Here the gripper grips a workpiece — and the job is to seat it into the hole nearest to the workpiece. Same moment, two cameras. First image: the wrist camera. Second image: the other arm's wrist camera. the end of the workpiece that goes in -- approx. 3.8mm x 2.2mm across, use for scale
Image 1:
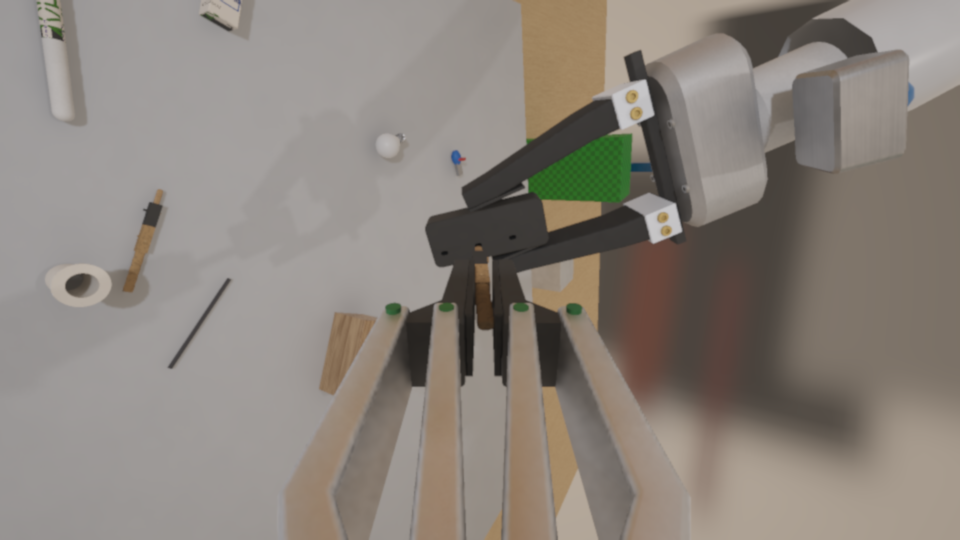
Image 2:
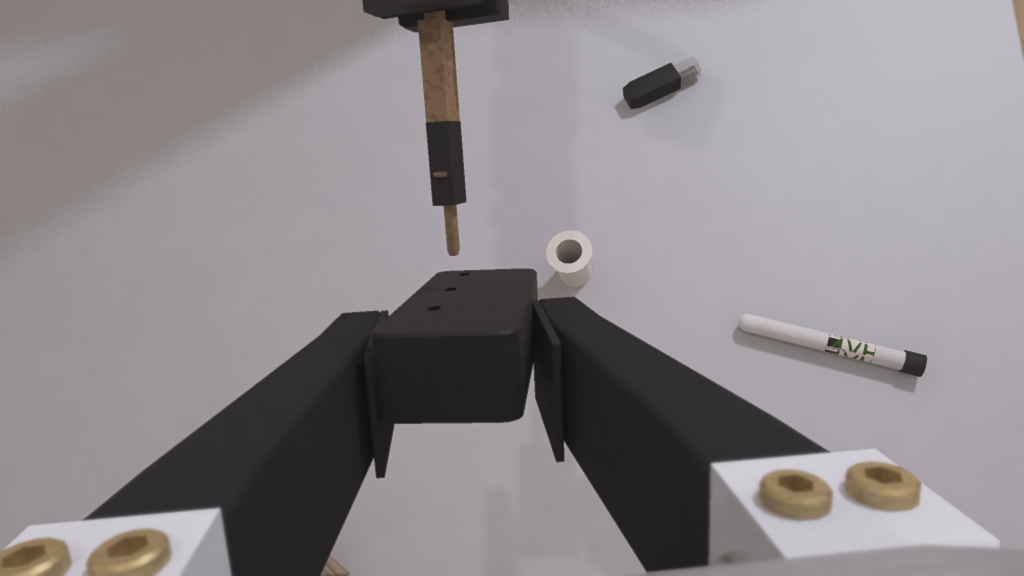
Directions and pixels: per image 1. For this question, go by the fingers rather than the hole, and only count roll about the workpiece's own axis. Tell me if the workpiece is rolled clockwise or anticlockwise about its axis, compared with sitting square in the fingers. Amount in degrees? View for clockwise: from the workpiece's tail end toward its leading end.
Can't tell exactly from this view: somewhere between 8 degrees clockwise and 26 degrees anticlockwise. A closer look or another angle would help.
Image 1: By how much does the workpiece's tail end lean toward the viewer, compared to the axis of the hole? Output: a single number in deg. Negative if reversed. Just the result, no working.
-1
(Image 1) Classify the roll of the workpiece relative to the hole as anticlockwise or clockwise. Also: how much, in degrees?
Can't tell exactly from this view: probably between 18 degrees clockwise and 16 degrees anticlockwise. I'd look again from closer, or from another side.
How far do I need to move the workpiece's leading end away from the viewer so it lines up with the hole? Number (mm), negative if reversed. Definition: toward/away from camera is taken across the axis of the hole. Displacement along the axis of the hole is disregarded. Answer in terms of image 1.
1.2
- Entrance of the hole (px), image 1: (478, 245)
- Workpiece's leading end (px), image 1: (478, 247)
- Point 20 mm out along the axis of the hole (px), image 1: (479, 258)
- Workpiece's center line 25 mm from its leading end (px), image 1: (480, 266)
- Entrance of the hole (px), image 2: (450, 289)
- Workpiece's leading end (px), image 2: (454, 255)
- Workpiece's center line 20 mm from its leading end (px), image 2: (446, 162)
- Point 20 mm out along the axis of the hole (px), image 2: (445, 198)
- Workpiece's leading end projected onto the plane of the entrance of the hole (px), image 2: (456, 289)
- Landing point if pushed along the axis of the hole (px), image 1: (478, 243)
